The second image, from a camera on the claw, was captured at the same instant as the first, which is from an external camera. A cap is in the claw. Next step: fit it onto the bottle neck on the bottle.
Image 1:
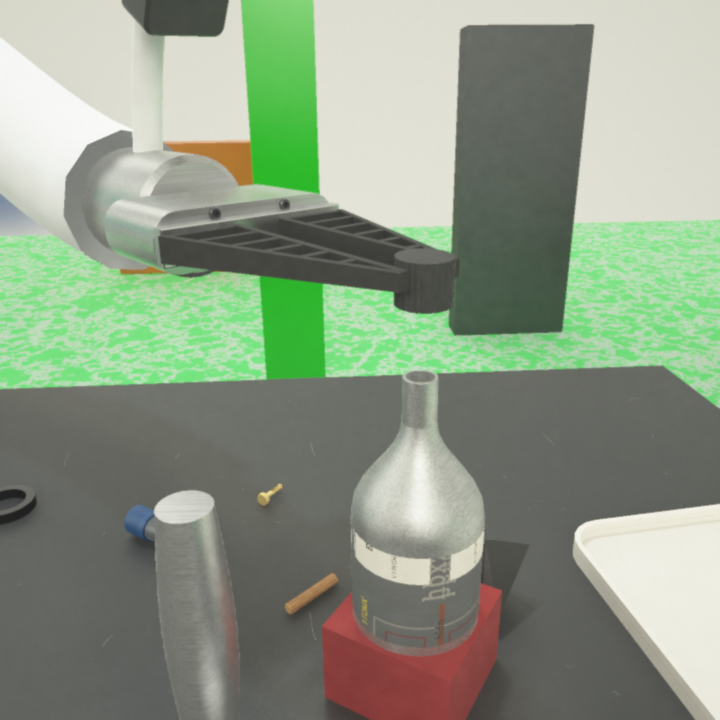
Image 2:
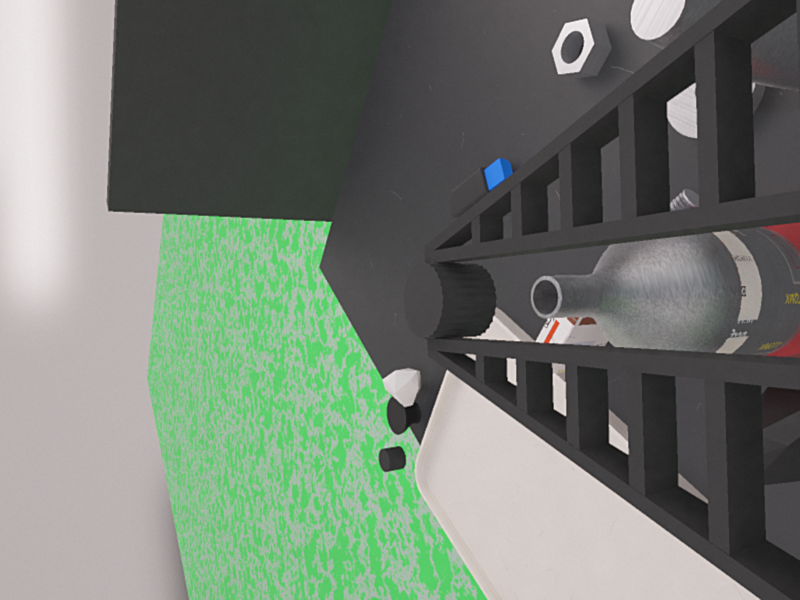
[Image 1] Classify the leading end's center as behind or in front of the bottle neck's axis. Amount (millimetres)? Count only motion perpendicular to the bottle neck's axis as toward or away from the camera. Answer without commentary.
behind, 0.1 mm

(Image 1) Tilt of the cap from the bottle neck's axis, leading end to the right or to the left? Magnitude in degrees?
left, 1°

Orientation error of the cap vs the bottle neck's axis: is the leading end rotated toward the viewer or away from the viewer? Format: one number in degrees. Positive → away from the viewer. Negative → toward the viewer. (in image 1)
2
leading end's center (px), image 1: x=423, y=304
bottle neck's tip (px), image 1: x=420, y=376
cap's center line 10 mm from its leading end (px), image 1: x=424, y=274
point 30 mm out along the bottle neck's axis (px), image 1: x=422, y=289
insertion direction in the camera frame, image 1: [0.01, 0.93, 0.36]
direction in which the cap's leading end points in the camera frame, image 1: [0.00, 0.91, 0.40]
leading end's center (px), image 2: x=474, y=300
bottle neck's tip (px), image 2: x=545, y=297
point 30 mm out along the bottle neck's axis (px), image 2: x=460, y=299
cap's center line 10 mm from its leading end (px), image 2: x=442, y=300
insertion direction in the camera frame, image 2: [0.86, -0.02, 0.51]
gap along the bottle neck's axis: 25.3 mm
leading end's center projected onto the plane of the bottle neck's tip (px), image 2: x=544, y=298
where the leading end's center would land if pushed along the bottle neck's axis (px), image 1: x=421, y=376
